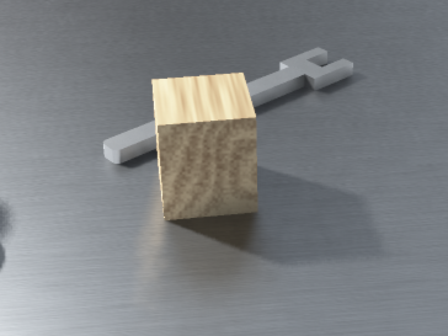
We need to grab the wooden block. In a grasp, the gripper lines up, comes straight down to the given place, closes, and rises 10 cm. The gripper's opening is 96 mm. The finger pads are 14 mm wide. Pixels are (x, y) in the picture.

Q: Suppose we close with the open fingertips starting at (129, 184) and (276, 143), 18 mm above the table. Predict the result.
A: It's held firmly, and lifts cleanly.
